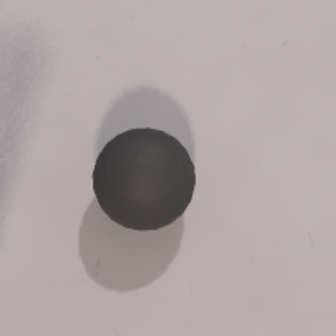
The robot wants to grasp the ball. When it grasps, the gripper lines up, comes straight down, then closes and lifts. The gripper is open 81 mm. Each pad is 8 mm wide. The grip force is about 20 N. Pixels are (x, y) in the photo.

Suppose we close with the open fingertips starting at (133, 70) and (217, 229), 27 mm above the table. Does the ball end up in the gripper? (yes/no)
no
